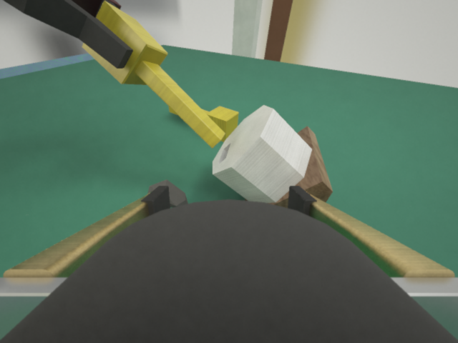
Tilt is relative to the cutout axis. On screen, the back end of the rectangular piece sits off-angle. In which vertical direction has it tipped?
Up
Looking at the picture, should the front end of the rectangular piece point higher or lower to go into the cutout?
higher
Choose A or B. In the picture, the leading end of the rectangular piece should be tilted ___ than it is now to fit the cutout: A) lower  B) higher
B
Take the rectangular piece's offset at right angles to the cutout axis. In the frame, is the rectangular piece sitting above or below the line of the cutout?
Above
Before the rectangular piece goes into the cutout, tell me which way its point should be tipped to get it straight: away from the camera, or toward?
Away
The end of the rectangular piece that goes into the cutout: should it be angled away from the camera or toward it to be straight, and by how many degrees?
Away from the camera, 8°
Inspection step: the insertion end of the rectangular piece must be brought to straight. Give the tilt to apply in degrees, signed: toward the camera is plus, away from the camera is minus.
-8°
